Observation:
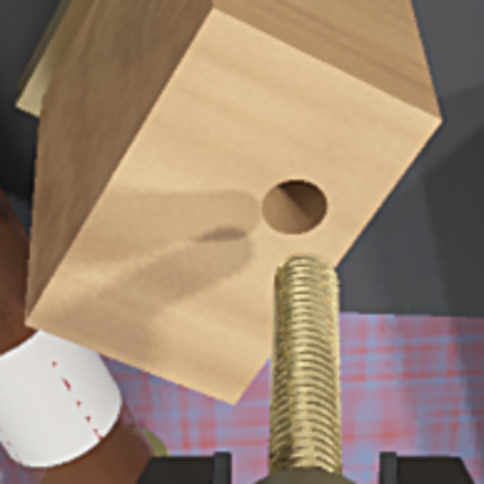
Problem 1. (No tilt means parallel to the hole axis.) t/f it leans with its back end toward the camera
true
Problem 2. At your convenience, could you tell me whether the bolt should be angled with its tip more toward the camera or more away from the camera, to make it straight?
Toward
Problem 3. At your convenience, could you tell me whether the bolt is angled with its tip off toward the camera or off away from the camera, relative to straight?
Away
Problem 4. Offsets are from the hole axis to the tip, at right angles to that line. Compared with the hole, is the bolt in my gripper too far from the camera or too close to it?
It's too close to the camera.
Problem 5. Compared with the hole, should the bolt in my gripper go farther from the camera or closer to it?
It should go farther from the camera.
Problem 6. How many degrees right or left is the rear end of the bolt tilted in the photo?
4° left.
